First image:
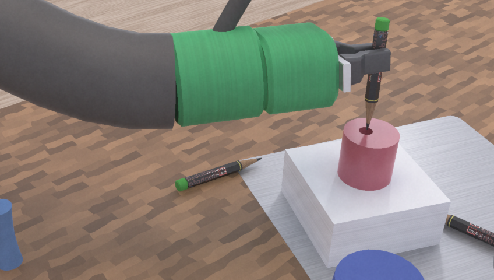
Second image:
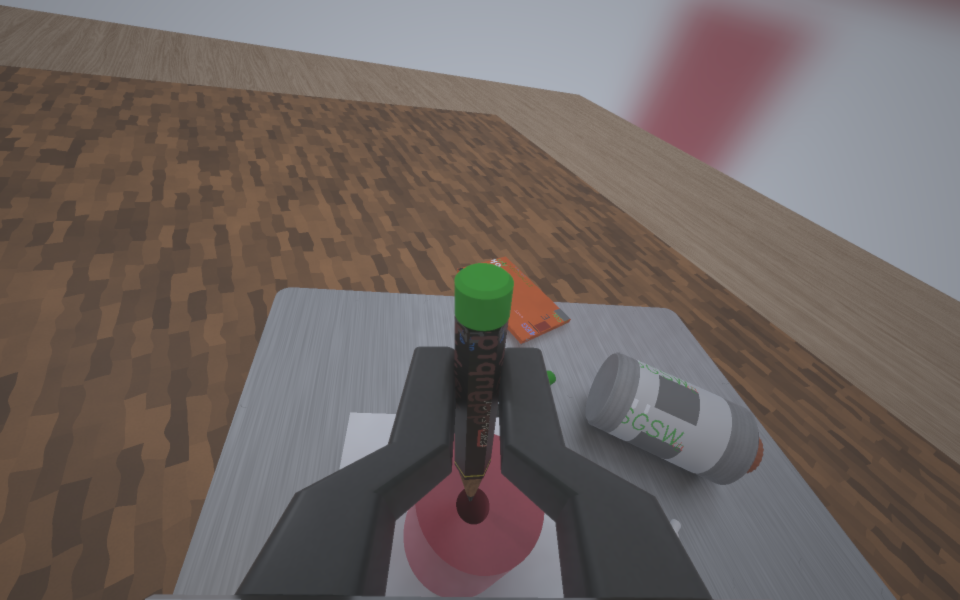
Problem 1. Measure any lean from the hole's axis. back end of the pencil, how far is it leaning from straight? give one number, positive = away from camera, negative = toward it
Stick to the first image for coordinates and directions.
+11°
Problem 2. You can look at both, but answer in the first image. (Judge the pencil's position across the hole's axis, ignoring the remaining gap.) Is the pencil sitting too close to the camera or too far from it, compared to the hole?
Too far
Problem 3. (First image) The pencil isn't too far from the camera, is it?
Yes, it is.
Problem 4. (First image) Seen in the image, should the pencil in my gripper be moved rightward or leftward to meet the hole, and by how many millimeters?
Leftward, 0.9 mm
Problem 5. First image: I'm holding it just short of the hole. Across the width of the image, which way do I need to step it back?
To the left.
